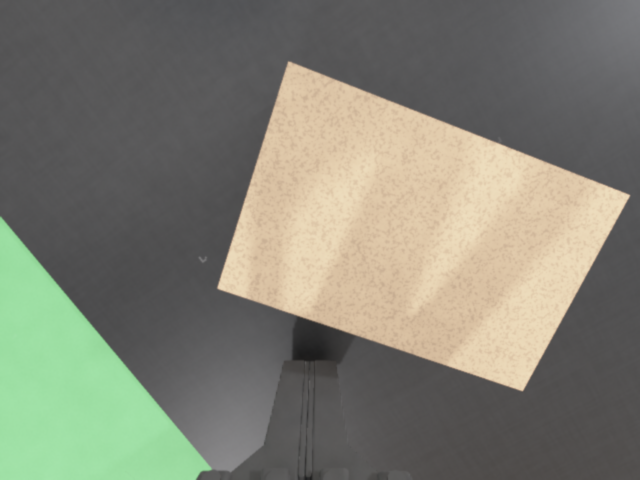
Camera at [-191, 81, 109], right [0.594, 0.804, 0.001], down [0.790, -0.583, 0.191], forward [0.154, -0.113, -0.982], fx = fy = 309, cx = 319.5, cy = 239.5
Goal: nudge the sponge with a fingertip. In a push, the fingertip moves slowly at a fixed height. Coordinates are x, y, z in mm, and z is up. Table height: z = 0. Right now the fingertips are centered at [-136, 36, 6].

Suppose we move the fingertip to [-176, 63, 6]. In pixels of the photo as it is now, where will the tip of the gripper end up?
[301, 246]

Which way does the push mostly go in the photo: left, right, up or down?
up

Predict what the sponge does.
It slides, and turns clockwise by about 20° (seen from above).

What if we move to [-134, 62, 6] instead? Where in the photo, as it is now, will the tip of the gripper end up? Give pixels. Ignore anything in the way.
[370, 339]

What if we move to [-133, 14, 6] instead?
[266, 412]

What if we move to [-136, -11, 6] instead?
[212, 439]
